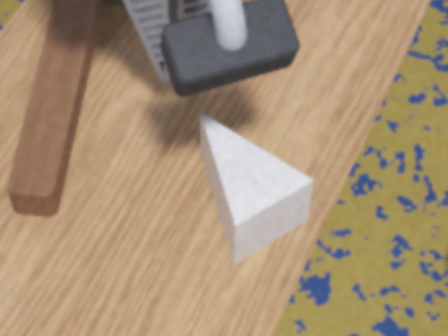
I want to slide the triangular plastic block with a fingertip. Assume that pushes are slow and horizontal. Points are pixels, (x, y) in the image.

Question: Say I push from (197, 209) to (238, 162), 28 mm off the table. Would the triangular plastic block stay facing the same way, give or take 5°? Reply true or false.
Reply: false
